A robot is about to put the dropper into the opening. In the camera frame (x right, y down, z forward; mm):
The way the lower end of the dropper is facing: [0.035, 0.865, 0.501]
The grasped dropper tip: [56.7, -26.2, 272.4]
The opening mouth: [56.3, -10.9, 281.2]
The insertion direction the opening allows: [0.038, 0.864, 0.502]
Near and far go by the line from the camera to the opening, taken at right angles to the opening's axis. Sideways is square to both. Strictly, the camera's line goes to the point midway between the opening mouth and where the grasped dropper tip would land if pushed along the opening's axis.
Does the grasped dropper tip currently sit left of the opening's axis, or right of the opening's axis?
Right
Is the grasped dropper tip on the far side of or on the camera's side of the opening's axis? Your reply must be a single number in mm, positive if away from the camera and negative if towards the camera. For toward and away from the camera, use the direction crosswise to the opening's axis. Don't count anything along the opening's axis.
0.3
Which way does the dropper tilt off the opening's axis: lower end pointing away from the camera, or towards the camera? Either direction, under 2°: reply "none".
none
